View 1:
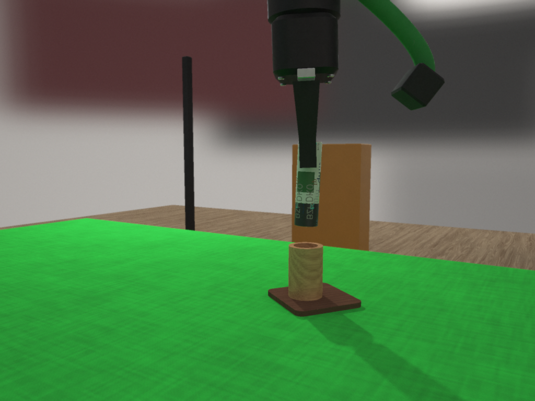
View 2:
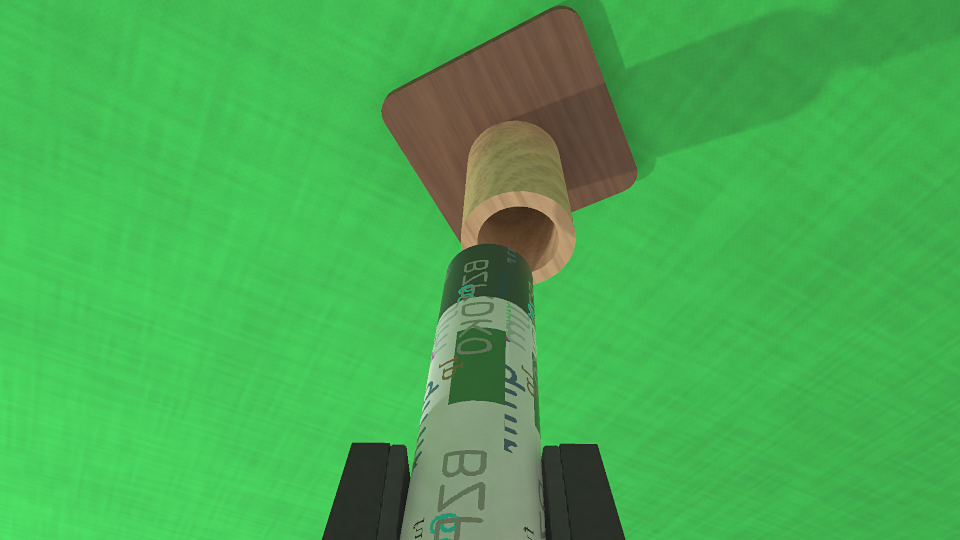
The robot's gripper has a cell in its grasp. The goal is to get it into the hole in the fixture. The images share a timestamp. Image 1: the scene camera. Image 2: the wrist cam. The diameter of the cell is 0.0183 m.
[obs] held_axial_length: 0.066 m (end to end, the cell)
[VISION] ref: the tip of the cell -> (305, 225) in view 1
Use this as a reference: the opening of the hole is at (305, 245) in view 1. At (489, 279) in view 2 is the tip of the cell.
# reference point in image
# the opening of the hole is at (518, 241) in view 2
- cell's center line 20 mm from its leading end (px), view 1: (307, 199)
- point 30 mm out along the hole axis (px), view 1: (306, 206)
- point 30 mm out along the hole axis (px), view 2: (523, 331)
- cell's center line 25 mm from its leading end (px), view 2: (484, 363)
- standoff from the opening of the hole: 14.5 mm
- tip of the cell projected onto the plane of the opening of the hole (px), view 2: (489, 241)
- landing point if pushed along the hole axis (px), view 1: (305, 243)
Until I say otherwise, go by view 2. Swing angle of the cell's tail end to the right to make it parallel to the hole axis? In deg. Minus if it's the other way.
1.4
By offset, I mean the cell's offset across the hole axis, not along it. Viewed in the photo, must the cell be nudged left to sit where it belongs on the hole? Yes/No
No
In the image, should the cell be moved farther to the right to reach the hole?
Yes
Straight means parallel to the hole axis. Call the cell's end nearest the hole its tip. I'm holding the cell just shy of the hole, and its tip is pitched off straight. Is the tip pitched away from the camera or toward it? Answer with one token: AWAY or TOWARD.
AWAY
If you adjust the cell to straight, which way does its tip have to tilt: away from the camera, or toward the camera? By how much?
Toward the camera, 2.4 degrees
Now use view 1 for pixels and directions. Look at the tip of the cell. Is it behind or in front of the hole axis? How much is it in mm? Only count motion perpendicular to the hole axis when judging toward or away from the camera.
behind, 6.5 mm
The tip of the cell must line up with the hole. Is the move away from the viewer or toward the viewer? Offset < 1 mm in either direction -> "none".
toward
